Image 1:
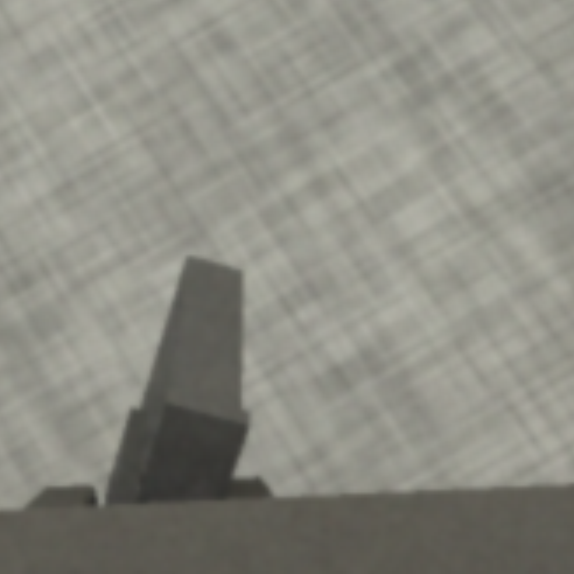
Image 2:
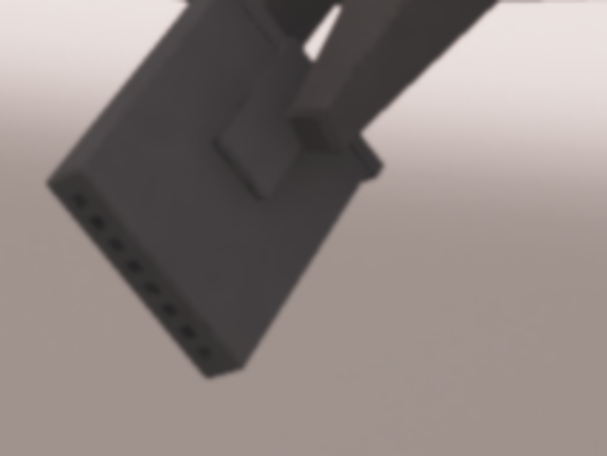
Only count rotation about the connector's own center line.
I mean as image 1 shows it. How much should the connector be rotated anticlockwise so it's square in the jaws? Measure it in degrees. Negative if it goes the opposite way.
21

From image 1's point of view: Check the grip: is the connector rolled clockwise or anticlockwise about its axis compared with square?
Clockwise
